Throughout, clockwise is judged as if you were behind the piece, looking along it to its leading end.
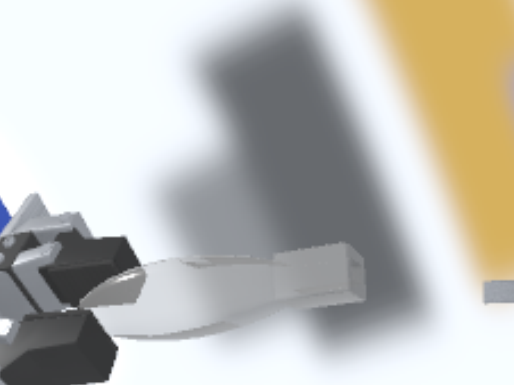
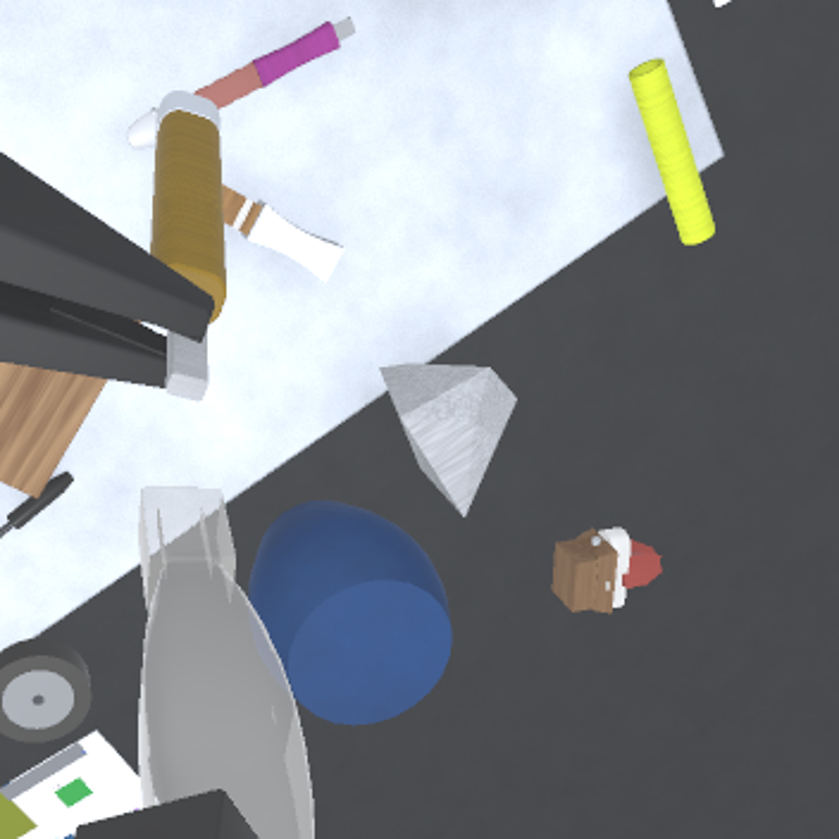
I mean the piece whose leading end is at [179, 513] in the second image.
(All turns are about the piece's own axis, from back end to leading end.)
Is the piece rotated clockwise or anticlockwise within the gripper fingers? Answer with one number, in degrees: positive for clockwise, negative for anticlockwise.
30
